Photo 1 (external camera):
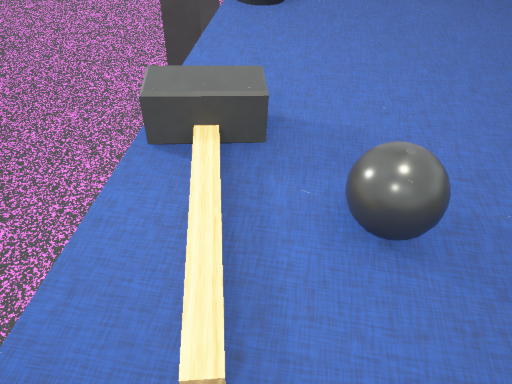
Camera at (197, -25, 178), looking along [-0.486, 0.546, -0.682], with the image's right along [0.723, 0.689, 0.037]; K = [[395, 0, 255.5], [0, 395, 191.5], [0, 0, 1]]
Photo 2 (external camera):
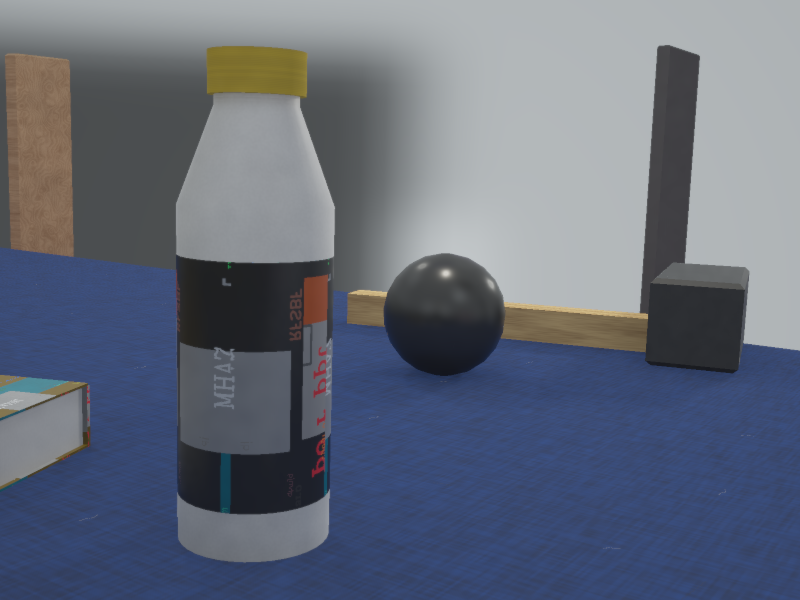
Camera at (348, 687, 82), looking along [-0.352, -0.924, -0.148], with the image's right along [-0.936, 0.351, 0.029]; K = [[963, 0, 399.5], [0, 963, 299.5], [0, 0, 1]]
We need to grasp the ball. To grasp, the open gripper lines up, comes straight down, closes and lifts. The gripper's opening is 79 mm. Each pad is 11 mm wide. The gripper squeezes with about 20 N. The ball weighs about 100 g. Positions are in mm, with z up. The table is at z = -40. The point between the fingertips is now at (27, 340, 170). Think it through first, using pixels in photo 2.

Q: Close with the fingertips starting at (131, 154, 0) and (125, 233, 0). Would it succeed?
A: Open fingertips: (421, 293) and (487, 314)
Their height above the table: 40 mm
Way in: clear.
The fingers overlap it by 28 mm from their tips.
Width at the pads: 66 mm
Once gripped, the pads press on it about 10° from head-on.
Weight: about 100 g
Center of mass: (444, 314), 5 mm horizontally from the middle of where it's gripped
The pads can hold that.
Answer: Yes
